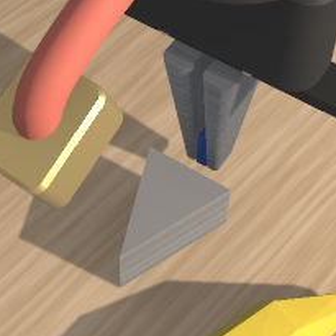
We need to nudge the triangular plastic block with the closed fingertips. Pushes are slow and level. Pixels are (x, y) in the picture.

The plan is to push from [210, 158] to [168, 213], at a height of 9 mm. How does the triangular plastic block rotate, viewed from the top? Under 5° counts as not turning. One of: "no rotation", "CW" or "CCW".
no rotation
